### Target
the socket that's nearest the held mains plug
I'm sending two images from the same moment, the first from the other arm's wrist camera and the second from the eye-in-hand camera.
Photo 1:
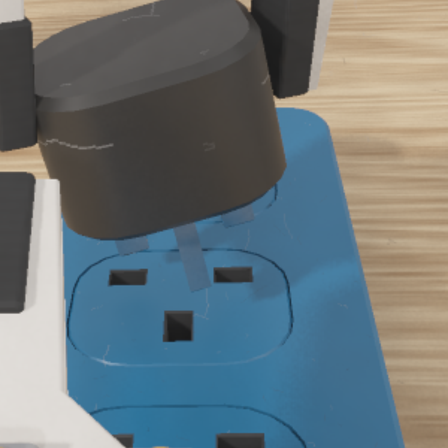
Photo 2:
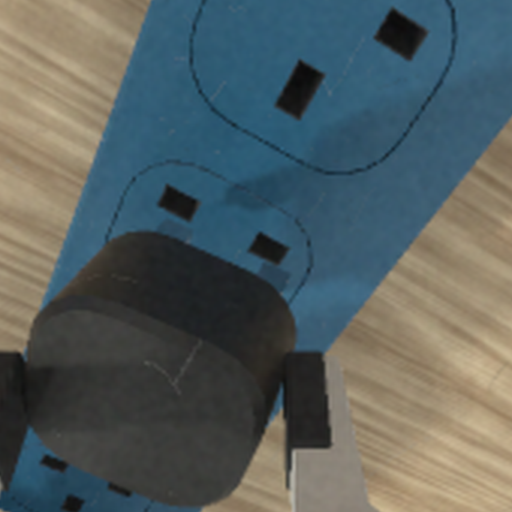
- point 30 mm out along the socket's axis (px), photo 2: (186, 340)
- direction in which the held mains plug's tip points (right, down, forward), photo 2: [0.23, -0.60, 0.76]
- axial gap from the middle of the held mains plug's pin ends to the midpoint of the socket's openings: 10.3 mm
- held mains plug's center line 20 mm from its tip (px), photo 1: (168, 171)
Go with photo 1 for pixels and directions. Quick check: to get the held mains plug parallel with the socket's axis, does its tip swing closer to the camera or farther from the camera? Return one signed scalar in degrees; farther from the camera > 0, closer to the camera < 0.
1
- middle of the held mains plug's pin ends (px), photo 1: (192, 259)
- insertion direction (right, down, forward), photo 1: [0.08, 0.83, 0.55]
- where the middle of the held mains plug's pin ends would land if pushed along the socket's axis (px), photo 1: (194, 301)
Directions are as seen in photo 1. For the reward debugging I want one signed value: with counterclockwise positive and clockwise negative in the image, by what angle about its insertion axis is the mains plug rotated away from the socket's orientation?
9°
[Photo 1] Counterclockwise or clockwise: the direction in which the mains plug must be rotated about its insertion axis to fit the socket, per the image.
clockwise
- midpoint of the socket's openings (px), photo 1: (179, 302)
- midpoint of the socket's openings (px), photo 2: (206, 259)
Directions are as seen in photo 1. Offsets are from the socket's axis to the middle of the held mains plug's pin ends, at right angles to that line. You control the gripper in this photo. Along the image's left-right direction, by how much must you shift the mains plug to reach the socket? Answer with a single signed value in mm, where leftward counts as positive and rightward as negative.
+3.1 mm
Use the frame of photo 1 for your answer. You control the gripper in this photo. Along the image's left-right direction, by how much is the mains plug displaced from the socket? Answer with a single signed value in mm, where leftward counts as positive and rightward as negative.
-3.1 mm
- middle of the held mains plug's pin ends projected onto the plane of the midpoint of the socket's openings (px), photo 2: (219, 264)
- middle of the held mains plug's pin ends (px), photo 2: (214, 289)
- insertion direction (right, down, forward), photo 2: [0.08, -0.69, 0.72]
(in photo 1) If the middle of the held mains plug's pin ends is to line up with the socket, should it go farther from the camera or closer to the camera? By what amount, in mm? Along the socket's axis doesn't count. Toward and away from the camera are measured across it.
0.3 mm closer
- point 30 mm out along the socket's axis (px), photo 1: (171, 172)
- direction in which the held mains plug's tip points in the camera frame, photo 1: [0.26, 0.82, 0.52]
